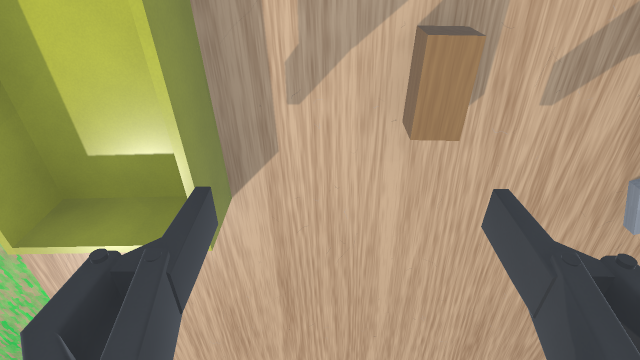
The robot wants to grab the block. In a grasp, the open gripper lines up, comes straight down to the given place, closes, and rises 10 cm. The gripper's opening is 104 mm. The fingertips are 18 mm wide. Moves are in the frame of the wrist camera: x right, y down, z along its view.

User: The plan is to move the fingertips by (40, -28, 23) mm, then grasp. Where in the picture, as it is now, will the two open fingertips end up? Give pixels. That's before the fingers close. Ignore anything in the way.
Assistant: (319, 140) and (552, 142)

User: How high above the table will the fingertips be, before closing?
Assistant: 10 mm

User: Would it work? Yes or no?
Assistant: Yes

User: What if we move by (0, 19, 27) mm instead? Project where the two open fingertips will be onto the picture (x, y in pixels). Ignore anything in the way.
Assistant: (231, 242) and (459, 245)

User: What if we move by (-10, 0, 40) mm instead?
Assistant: (218, 200) and (429, 202)

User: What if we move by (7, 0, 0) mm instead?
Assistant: (233, 206) and (505, 208)

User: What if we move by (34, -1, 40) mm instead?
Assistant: (306, 198) and (517, 200)
